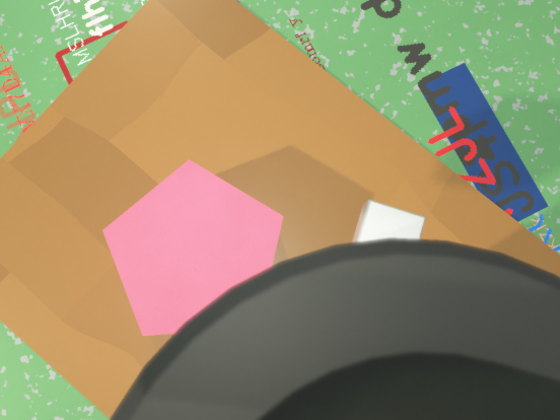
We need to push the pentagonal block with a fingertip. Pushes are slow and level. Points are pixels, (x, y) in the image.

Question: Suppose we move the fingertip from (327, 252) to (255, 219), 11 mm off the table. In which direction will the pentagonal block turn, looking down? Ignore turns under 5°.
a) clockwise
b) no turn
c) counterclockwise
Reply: c
